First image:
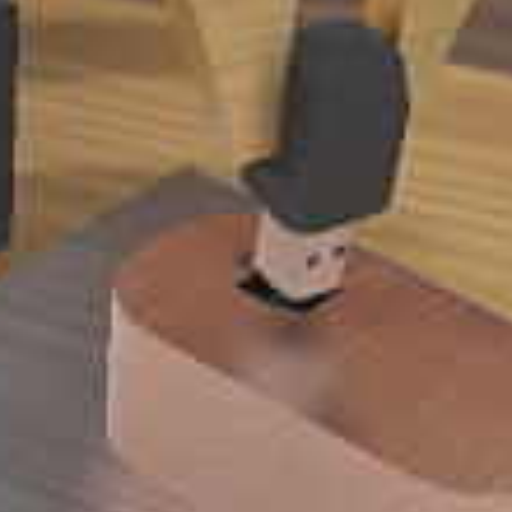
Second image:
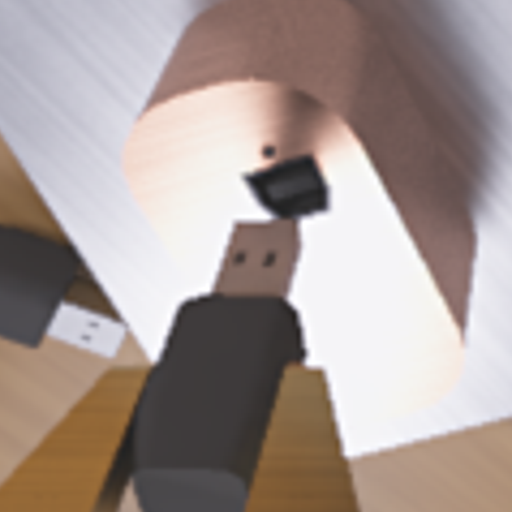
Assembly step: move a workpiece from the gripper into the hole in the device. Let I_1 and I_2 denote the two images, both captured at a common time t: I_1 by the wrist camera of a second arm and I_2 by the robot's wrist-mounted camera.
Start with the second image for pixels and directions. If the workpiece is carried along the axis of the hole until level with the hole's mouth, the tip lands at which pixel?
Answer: x=279, y=213
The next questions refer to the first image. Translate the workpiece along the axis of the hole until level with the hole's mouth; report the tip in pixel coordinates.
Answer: x=296, y=305
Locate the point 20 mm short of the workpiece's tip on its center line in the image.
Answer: x=326, y=134
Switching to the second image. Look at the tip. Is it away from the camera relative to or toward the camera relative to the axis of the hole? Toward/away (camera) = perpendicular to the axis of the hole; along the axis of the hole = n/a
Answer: away
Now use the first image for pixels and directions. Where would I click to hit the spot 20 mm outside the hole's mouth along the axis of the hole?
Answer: x=309, y=136
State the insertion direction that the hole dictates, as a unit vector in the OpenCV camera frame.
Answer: [-0.08, 0.88, 0.47]
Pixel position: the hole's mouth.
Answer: x=292, y=284
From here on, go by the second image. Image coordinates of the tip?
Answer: x=271, y=238
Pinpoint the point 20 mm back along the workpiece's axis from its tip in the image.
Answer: x=223, y=395
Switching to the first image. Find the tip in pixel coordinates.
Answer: x=300, y=275
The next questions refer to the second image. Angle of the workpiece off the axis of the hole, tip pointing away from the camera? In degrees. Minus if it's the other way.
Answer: -7
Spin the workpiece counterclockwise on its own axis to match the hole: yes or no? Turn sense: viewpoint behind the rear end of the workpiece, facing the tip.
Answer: yes
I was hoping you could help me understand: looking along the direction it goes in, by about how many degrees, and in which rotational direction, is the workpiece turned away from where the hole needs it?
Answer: 19° clockwise
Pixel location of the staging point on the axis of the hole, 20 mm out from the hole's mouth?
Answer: x=249, y=324
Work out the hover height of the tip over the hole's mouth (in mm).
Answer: 4.1 mm
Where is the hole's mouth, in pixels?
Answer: x=291, y=191
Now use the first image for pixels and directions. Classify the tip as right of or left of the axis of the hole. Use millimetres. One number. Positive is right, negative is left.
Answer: 0.8
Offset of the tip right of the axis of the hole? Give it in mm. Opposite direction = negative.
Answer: 0.8
